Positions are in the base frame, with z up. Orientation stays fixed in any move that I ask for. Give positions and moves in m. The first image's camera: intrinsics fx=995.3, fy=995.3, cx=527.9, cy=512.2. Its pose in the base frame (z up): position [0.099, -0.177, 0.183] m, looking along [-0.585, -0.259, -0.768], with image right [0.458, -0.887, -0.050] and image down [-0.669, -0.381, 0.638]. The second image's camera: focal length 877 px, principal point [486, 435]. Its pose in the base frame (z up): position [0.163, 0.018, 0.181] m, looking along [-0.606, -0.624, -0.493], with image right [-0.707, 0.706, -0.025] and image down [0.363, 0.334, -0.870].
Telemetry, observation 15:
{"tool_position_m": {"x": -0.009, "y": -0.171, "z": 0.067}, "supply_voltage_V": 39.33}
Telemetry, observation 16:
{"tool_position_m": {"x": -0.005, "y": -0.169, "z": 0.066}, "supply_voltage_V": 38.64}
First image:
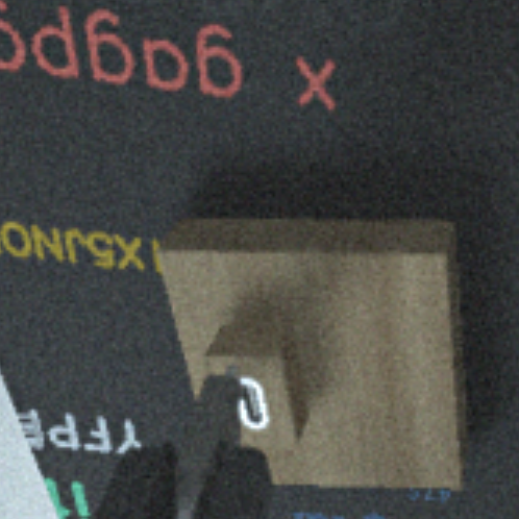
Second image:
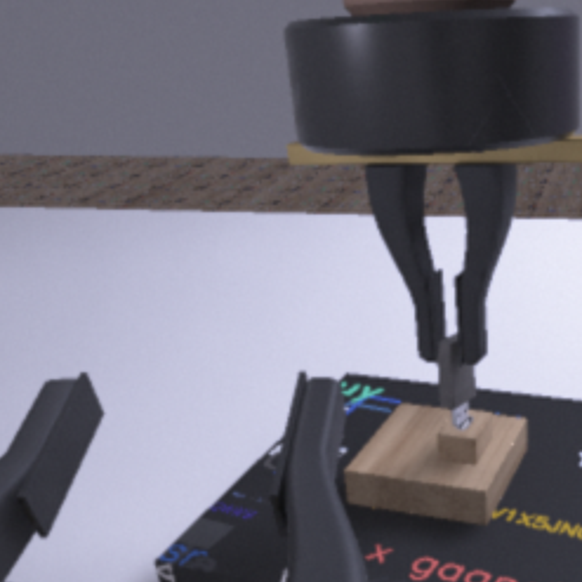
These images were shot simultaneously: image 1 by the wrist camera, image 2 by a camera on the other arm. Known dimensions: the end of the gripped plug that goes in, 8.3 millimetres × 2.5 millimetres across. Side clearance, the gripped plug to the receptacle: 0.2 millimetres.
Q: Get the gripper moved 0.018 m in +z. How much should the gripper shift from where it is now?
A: {"x": 0.000, "y": 0.000, "z": 0.018}
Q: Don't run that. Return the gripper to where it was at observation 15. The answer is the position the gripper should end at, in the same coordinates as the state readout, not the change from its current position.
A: {"x": -0.009, "y": -0.171, "z": 0.067}
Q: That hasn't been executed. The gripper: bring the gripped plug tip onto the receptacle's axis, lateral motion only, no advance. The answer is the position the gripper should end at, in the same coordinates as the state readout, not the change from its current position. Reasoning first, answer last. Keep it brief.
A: Now at {"x": -0.005, "y": -0.169, "z": 0.066}
Move by {"x": -0.005, "y": -0.004, "z": 0.000}
x: -0.005 - 0.005 = -0.010
y: -0.169 - 0.004 = -0.173
z: 0.066 + 0.000 = 0.066
Answer: {"x": -0.010, "y": -0.173, "z": 0.066}
